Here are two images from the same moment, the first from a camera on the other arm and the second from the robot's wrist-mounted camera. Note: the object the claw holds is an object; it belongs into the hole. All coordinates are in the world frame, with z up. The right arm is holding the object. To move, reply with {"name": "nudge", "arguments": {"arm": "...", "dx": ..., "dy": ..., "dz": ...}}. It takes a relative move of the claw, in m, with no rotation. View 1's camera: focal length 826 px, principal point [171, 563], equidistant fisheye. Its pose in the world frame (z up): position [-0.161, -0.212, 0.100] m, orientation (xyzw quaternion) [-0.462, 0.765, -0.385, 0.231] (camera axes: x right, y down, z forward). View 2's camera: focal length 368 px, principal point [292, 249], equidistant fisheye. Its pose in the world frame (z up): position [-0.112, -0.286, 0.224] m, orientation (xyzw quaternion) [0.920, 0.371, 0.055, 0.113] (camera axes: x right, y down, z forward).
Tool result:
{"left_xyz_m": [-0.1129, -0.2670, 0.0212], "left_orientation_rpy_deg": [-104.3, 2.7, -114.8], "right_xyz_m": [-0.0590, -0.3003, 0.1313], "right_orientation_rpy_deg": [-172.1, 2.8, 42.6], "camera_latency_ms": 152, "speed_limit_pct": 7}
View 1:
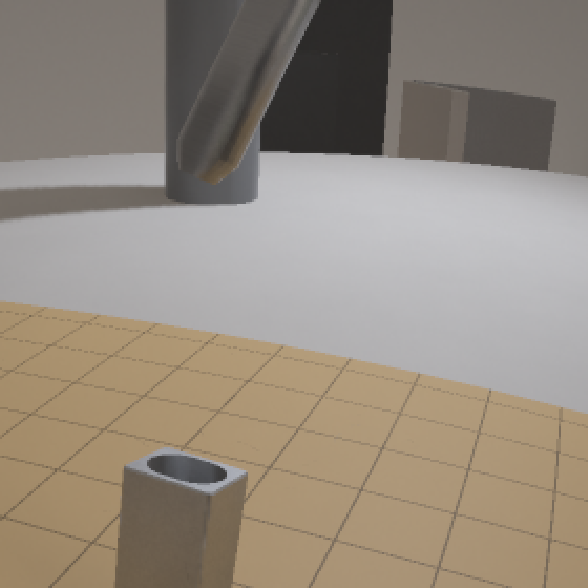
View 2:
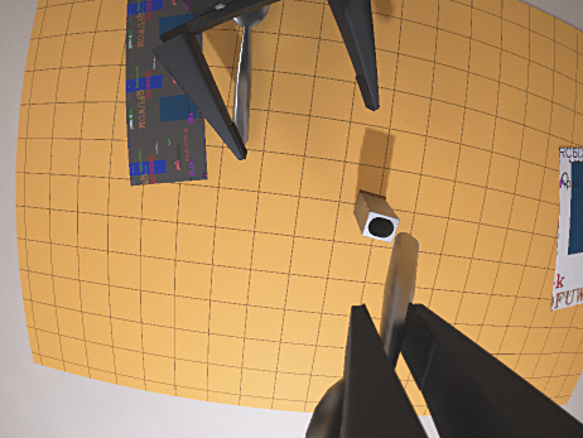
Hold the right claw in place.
{"name": "nudge", "arguments": {"arm": "right", "dx": 0.0000, "dy": 0.0000, "dz": 0.0000}}
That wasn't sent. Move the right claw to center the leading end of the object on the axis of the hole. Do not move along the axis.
{"name": "nudge", "arguments": {"arm": "right", "dx": 0.0111, "dy": -0.0106, "dz": -0.0027}}
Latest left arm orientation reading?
[-104.3, 2.7, -114.8]
